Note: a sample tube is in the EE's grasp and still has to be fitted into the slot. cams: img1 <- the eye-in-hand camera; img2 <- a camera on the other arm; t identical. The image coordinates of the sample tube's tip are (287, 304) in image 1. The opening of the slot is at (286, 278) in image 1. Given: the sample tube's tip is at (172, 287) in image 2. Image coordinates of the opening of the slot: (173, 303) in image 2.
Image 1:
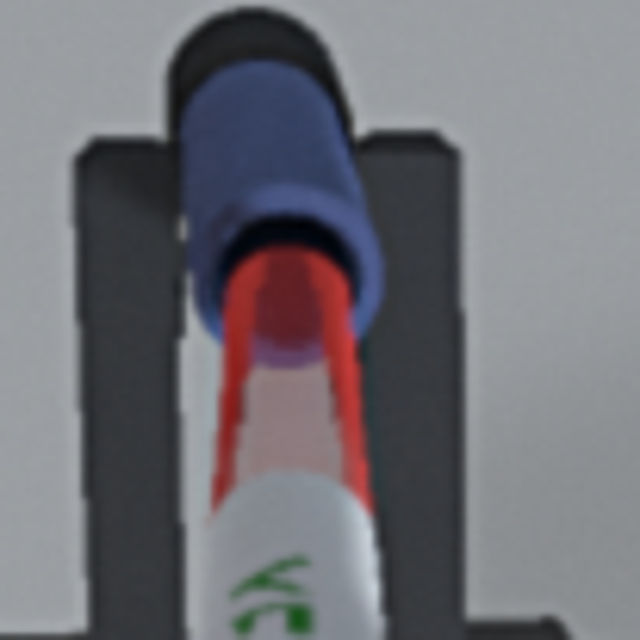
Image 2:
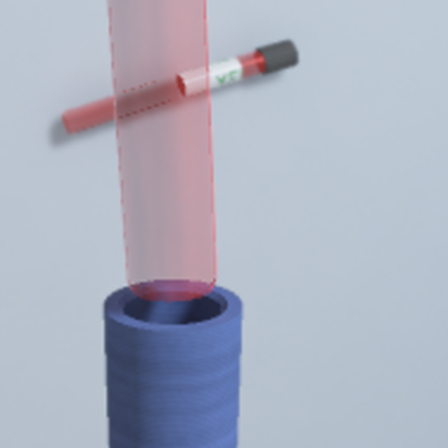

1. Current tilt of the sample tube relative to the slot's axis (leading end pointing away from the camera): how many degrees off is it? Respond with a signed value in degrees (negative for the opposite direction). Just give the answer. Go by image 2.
-1
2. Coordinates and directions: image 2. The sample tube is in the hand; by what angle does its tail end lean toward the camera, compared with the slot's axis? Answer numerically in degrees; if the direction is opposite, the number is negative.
-1
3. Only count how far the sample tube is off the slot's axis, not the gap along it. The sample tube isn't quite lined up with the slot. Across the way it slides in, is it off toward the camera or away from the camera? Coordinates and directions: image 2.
toward
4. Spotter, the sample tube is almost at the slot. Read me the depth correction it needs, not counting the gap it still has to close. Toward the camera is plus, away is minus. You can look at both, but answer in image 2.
-1.3 mm
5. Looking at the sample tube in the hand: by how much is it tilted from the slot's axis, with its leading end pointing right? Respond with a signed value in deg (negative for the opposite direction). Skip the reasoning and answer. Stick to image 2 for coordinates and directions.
3
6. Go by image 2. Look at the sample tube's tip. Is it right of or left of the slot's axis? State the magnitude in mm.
0.0 mm
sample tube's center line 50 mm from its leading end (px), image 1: (290, 557)
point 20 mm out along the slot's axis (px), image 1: (302, 364)
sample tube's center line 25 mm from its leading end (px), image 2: (159, 47)
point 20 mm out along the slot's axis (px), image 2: (173, 118)
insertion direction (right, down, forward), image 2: [0.00, 0.87, 0.49]
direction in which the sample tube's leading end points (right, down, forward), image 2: [0.05, 0.88, 0.47]
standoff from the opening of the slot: 2.3 mm
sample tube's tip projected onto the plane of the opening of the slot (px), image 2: (172, 308)
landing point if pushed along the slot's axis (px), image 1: (285, 294)
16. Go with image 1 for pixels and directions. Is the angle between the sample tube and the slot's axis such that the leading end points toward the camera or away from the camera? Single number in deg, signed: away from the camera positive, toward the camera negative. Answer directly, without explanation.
2
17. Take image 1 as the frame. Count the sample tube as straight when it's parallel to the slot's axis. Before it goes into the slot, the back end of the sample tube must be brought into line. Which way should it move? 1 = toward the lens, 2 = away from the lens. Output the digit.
2
